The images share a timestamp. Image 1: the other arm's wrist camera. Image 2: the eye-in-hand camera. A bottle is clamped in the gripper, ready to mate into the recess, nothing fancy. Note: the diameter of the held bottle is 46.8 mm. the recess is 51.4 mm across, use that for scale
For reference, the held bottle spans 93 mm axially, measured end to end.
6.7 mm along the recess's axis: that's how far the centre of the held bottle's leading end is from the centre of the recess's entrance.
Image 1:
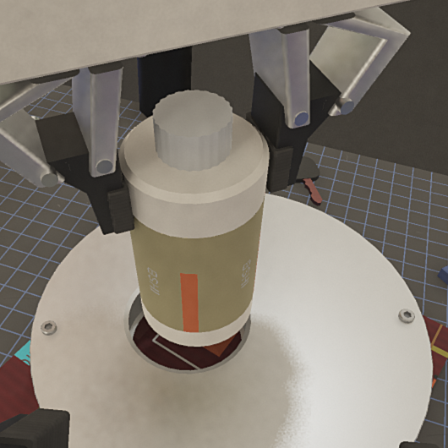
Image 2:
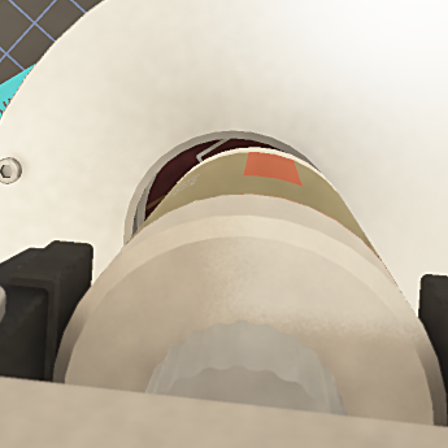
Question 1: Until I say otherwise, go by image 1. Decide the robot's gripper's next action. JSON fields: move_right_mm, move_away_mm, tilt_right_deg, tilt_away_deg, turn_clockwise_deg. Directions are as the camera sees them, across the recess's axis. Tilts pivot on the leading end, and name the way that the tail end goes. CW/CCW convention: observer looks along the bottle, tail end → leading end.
{"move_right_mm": -4.1, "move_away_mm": -3.2, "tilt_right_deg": 2, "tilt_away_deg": -1, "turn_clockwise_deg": 0}
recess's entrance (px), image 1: (187, 317)
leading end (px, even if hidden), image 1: (197, 302)
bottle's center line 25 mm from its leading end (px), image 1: (196, 264)
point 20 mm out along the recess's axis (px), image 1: (187, 289)
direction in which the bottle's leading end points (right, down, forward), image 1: [0.03, 0.61, 0.79]
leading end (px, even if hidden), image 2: (254, 244)
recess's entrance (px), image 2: (233, 241)
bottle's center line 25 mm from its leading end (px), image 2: (252, 276)
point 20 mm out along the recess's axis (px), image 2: (231, 266)
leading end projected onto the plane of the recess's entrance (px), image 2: (254, 237)
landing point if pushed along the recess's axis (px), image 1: (196, 311)
